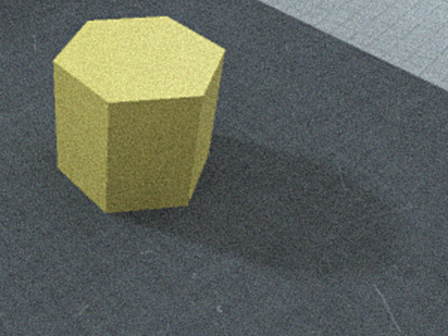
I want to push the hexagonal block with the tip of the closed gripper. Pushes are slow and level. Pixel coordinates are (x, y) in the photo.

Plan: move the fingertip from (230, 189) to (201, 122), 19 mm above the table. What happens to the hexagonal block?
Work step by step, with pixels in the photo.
In the photo, it goes mostly up.
The center of mass is at (137, 111). Projected to the push's height, it's at (136, 115).
The push's line passes right of the center of mass.
Pushing up, right of the center of mass, turns it counterclockwise.
Answer: It slides, and turns counterclockwise by about 20° (seen from above).
